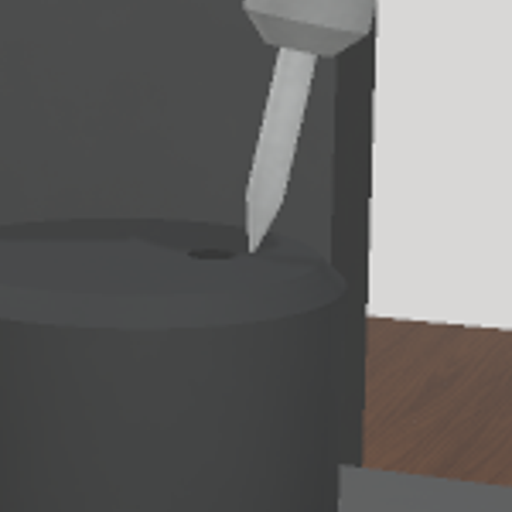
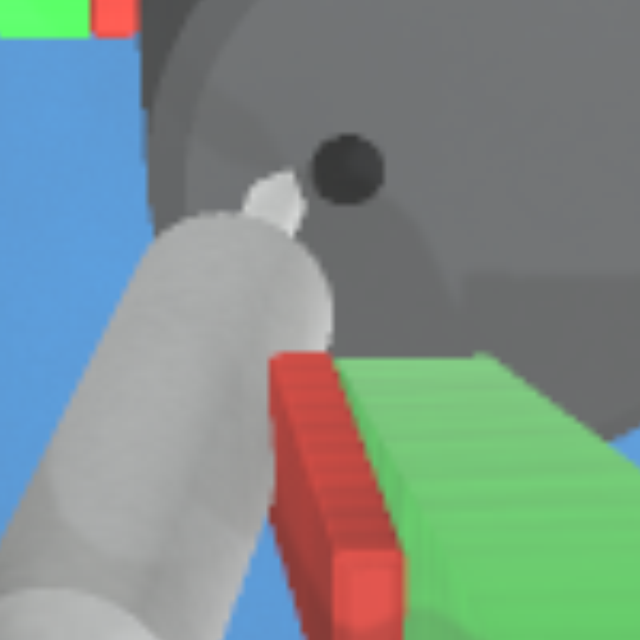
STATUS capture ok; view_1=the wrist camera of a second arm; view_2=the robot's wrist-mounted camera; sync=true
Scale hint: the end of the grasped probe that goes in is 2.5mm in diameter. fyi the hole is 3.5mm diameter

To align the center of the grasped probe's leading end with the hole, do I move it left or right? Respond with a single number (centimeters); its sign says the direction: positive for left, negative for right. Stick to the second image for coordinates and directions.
-0.27
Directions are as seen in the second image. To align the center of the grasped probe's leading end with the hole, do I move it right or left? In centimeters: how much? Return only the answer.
right, 0.27 cm
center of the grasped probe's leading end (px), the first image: (251, 251)
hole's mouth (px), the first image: (212, 254)
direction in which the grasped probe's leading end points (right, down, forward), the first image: [-0.20, 0.96, 0.20]
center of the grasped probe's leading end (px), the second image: (288, 174)
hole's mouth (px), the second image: (347, 170)
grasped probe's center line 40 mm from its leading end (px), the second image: (125, 556)
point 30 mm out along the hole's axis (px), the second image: (400, 430)
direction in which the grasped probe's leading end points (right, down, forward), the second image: [0.25, -0.27, 0.93]
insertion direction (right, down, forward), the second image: [0.05, -0.26, 0.97]
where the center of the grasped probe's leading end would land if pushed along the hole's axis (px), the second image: (288, 172)
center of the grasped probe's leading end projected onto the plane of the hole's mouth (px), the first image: (251, 254)
